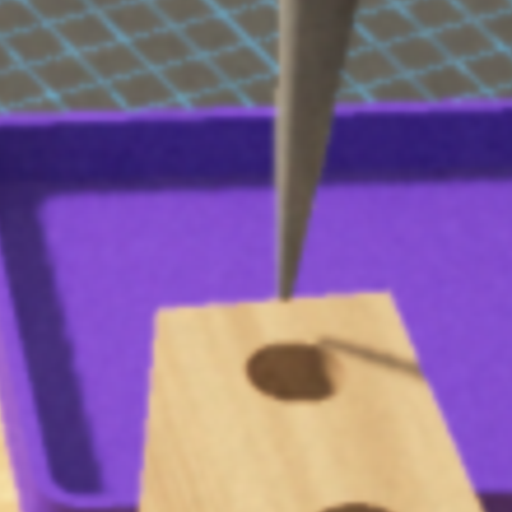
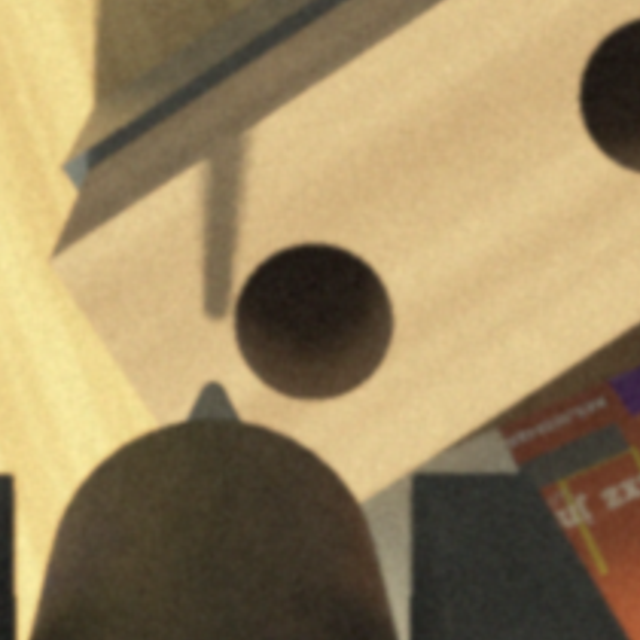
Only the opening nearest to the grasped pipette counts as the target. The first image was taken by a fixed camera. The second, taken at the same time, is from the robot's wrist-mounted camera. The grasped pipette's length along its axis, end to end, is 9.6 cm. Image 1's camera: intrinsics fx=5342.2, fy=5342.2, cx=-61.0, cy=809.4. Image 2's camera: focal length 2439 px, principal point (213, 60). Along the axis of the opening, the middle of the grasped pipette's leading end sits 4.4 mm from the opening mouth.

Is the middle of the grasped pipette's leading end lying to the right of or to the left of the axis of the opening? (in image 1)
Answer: Left
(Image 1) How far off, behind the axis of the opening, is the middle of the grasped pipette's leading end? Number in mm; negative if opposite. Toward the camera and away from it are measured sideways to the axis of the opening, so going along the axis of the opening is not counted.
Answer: 8.5
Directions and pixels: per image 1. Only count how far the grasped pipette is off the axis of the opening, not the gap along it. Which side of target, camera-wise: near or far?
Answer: Far.
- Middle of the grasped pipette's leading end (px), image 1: (284, 296)
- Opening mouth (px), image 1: (296, 372)
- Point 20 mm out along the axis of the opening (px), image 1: (311, 231)
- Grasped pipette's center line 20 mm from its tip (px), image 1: (300, 155)
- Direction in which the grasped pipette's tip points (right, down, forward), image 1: [-0.05, 0.75, 0.66]
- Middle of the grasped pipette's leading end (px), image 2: (213, 394)
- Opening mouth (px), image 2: (313, 321)
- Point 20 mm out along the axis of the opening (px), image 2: (326, 375)
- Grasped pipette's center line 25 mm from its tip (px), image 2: (213, 476)
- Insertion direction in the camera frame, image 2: [0.00, -0.07, 1.00]
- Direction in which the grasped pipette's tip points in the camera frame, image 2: [0.00, -0.07, 1.00]
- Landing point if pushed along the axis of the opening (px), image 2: (213, 381)
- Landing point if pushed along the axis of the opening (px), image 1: (281, 327)
